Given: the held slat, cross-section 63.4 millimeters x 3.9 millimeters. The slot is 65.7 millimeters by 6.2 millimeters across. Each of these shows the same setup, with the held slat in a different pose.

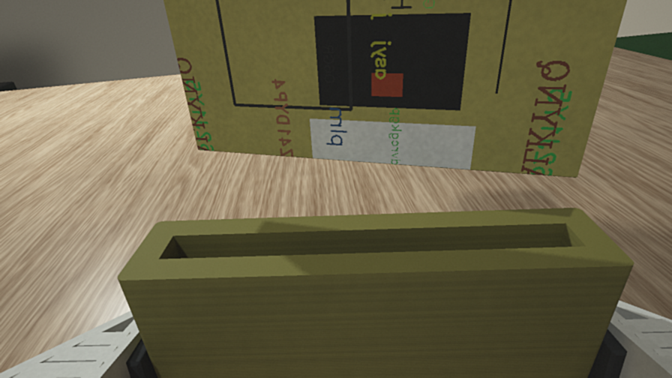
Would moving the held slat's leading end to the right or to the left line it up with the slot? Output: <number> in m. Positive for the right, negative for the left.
0.000
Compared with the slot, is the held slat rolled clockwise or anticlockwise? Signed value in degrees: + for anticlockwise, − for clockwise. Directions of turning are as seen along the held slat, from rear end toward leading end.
-15
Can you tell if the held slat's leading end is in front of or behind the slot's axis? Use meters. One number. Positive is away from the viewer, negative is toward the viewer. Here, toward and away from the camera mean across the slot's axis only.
0.010
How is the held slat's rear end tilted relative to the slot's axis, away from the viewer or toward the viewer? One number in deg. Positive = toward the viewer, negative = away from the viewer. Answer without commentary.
0
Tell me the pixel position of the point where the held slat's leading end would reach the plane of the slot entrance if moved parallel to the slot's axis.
(367, 207)

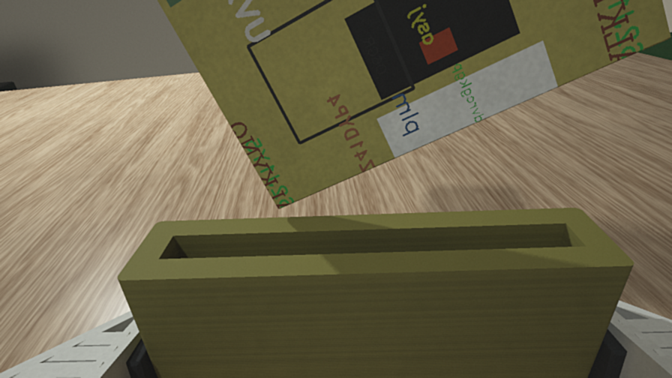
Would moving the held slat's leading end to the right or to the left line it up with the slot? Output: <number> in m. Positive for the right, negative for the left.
-0.012
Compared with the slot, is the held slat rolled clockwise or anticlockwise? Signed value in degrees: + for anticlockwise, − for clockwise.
-4
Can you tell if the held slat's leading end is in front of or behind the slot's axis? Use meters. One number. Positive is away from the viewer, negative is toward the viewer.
0.011
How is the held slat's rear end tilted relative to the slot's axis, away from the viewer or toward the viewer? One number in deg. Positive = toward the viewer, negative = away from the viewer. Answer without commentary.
-7
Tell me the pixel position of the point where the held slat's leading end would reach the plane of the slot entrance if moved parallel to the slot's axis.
(440, 207)

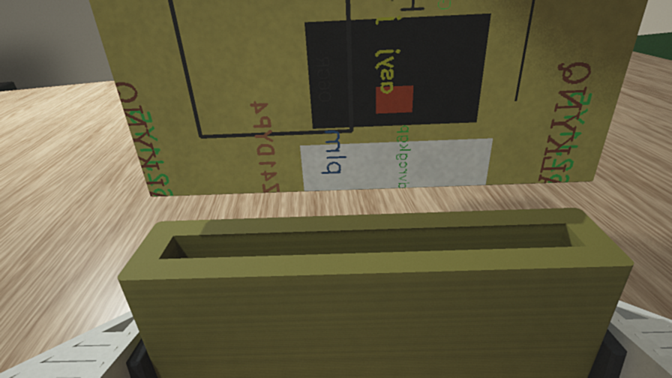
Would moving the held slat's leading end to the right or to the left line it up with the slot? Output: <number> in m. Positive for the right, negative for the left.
0.000
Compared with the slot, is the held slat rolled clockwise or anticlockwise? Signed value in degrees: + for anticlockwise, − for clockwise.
0
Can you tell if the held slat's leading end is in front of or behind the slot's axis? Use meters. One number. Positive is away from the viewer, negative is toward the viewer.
0.000
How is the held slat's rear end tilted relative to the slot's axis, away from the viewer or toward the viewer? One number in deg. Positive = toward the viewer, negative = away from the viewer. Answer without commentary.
0
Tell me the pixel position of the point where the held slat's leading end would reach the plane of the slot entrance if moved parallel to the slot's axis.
(367, 240)
